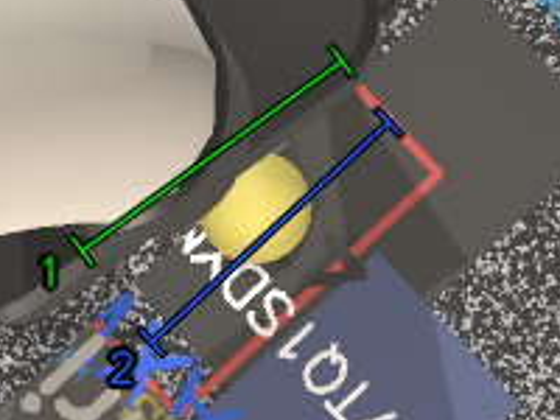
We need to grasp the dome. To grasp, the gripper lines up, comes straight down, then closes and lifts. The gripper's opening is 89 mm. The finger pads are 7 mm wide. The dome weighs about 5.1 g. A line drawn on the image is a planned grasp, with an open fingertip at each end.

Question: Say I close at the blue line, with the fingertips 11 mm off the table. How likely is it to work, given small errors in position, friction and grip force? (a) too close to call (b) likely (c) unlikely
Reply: c
